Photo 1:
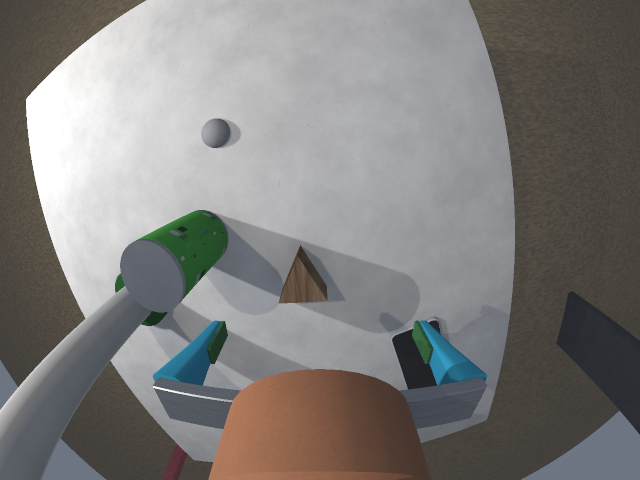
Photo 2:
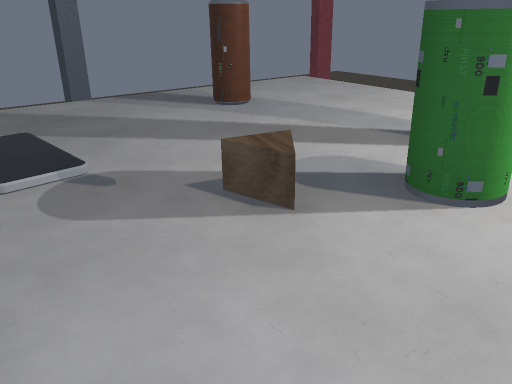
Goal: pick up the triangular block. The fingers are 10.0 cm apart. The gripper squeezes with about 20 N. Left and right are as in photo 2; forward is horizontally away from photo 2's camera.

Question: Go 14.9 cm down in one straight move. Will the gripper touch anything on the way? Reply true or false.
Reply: false
